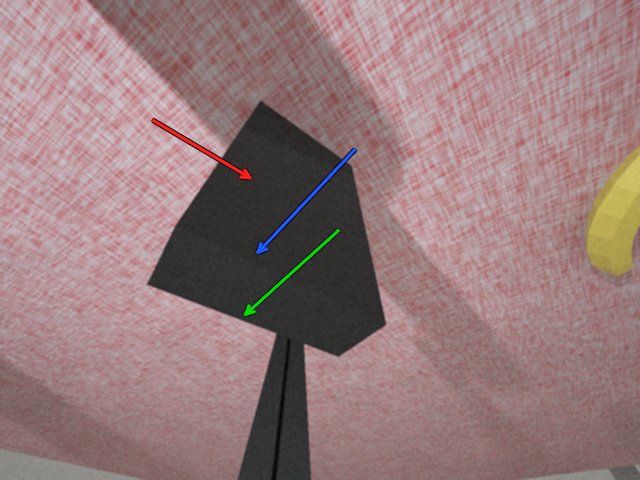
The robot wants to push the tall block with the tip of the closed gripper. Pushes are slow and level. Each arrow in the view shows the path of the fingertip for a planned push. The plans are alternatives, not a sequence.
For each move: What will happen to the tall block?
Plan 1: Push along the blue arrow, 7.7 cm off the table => It starts to tip over.
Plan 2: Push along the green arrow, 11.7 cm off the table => It starts to tip over.
